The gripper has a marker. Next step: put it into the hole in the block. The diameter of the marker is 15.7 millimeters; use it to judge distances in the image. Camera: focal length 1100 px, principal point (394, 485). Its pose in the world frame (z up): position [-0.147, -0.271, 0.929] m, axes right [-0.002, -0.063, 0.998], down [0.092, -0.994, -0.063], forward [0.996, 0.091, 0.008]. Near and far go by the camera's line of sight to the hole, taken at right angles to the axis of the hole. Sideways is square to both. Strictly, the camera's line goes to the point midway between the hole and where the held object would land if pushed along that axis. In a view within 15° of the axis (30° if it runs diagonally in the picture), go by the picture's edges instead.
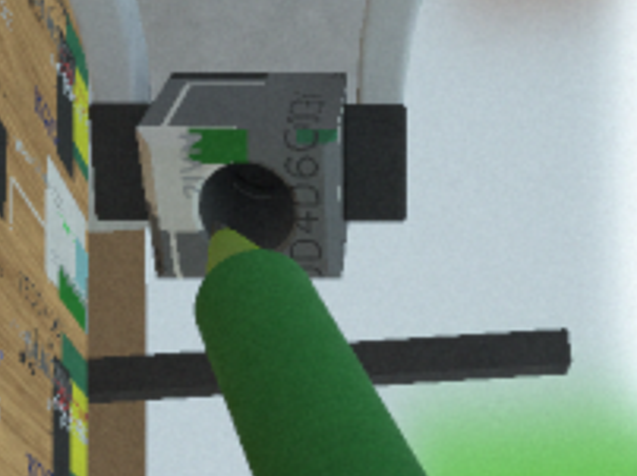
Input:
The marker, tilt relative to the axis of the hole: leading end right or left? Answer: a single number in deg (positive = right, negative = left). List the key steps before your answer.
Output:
Leading end at (217, 226)
50 mm back along its center line: (296, 391)
If it were straight, that would be at (153, 399)
The difference has a component of 131.8 px right
At about 9.11 px/mm, that's 131.8 / 9.11 = 14.5 mm
Its tail end leans asin(14.5 / 50) = 17° that way, so its leading end points left
Answer: -17
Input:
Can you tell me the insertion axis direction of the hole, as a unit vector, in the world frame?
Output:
[0.76, 0.65, 0.05]
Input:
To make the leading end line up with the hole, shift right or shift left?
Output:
right
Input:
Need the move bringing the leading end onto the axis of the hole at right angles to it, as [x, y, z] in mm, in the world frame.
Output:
[3.9, -4.6, 1.0]
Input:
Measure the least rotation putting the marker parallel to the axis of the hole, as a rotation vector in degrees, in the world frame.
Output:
[12, -14, -1]
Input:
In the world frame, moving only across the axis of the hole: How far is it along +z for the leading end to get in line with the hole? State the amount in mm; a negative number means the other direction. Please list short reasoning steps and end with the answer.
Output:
Move right ≈ 3.5 mm, along [0.24, -0.35, 0.90]
Move farther from the camera ≈ 5.1 mm, along [0.60, -0.68, -0.42]
z: 3.5 × 0.9 + 5.1 × -0.42 = 1.0 mm
Answer: 1.0
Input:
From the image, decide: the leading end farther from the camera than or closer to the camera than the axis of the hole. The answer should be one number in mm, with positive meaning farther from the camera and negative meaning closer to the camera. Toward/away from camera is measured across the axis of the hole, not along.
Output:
-5.1
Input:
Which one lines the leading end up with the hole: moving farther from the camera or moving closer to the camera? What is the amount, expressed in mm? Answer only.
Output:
5.1 mm farther
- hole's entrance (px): (246, 211)
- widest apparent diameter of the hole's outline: 100 px
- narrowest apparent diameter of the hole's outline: 91 px
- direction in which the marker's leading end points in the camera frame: [-0.30, -0.55, 0.78]
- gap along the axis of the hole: 21.3 mm
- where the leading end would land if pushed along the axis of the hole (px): (235, 176)
